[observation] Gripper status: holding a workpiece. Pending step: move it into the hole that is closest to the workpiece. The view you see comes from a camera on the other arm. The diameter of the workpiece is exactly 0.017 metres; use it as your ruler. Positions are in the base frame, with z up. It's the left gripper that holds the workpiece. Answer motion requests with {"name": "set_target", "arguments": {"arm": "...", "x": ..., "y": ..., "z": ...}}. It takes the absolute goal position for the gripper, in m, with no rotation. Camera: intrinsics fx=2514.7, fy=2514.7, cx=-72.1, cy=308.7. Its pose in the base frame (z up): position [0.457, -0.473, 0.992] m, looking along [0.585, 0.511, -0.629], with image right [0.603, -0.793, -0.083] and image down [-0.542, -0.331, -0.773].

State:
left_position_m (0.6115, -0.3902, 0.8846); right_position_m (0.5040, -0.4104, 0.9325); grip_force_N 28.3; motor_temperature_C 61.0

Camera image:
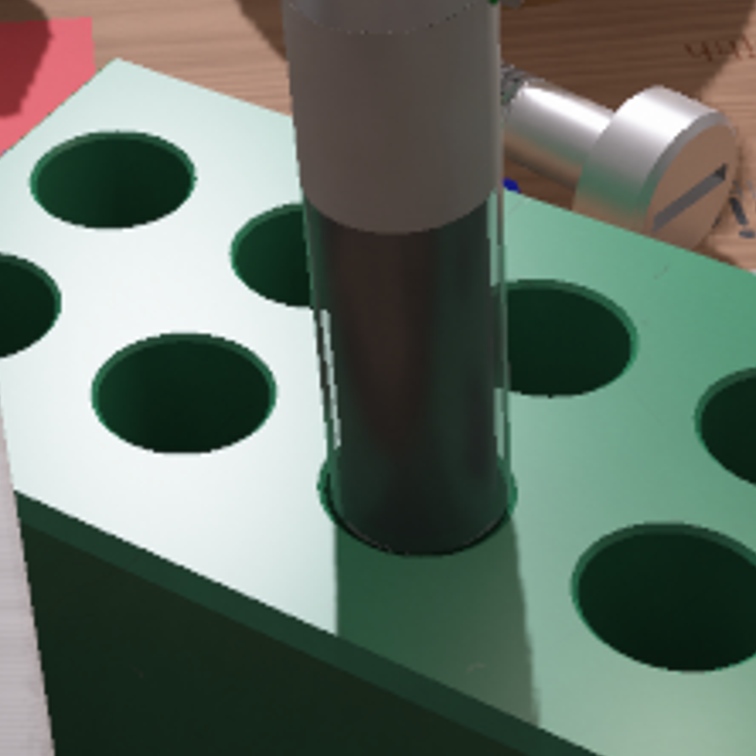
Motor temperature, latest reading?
61.0 C
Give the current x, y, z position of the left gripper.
(0.6115, -0.3902, 0.8846)
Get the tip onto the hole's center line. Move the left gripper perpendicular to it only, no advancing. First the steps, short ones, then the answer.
Now at (0.6115, -0.3902, 0.8846)
Move by (0.0013, 0.0012, 0.0000)
x: 0.6115 + 0.0013 = 0.6128
y: -0.3902 + 0.0012 = -0.3890
z: 0.8846 + 0.0000 = 0.8846
=> {"name": "set_target", "arguments": {"arm": "left", "x": 0.6128, "y": -0.3890, "z": 0.8846}}
